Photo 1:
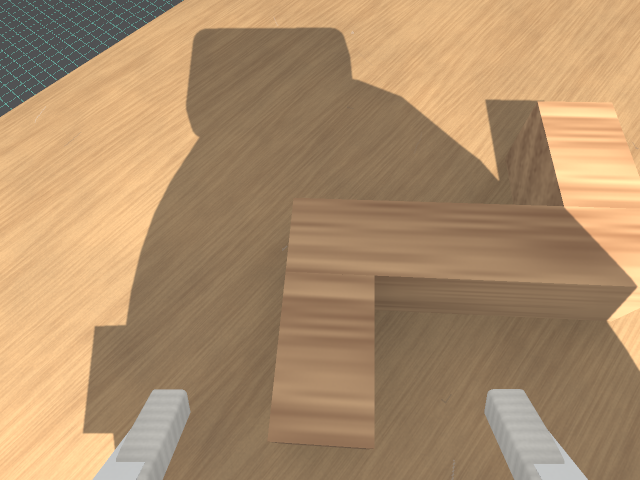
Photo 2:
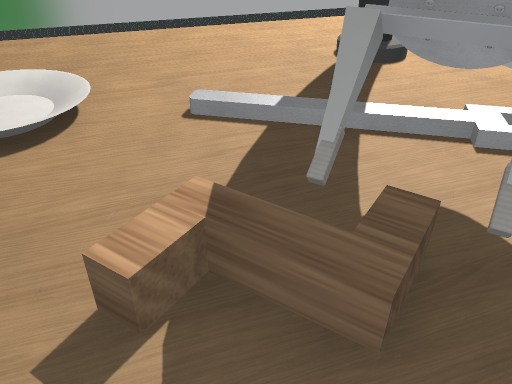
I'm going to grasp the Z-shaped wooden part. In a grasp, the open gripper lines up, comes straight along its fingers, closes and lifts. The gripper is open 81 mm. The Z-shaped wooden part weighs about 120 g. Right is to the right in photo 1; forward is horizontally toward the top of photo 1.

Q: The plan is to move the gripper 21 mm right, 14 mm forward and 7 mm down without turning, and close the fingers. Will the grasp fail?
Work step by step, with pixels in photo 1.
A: Open fingertips: (270, 353) and (539, 352)
Their height above the table: 25 mm
Way in: clear.
The fingers overlap it by 18 mm from their tips.
Width at the pads: 28 mm
Once gripped, the pads press on it head-on.
Weight: about 120 g
Center of mass: (458, 261)
The pads can hold that.
Answer: No

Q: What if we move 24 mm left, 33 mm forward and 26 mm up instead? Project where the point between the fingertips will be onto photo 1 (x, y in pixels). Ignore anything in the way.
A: (237, 253)

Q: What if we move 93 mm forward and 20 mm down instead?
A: (331, 170)

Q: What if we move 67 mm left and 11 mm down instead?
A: (114, 406)

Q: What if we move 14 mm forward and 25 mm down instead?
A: (334, 367)

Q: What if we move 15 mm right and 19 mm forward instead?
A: (386, 331)

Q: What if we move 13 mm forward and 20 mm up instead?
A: (334, 335)

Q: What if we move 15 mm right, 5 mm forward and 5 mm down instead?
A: (387, 386)
